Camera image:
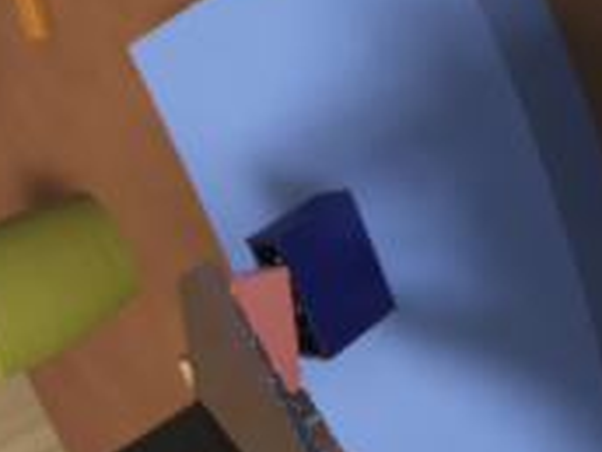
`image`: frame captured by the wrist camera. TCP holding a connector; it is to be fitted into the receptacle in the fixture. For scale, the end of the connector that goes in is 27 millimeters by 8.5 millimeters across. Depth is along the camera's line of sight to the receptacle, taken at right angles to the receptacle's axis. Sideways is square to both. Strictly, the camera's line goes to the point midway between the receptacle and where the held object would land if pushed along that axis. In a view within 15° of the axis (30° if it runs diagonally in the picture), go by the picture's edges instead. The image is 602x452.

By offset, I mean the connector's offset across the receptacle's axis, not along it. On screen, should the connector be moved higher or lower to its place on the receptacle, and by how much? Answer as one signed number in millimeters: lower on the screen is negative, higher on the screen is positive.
+4 mm
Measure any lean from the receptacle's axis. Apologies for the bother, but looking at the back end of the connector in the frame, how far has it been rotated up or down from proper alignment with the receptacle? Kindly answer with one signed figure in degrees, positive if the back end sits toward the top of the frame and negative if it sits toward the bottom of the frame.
+14°
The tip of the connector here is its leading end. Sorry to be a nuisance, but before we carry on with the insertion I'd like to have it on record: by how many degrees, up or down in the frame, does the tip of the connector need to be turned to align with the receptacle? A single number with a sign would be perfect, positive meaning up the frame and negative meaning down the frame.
+14°
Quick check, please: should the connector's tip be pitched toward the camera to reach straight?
Yes
